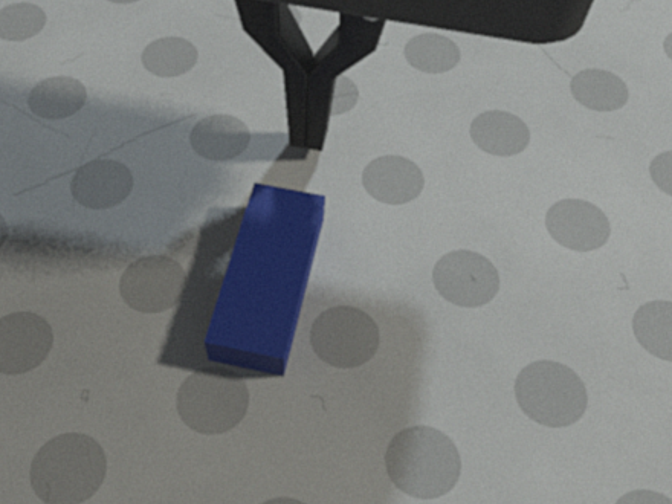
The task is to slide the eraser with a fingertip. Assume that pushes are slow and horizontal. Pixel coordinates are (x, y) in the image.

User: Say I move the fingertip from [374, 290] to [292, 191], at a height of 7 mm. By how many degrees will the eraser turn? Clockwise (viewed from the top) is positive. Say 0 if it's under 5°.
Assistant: -24
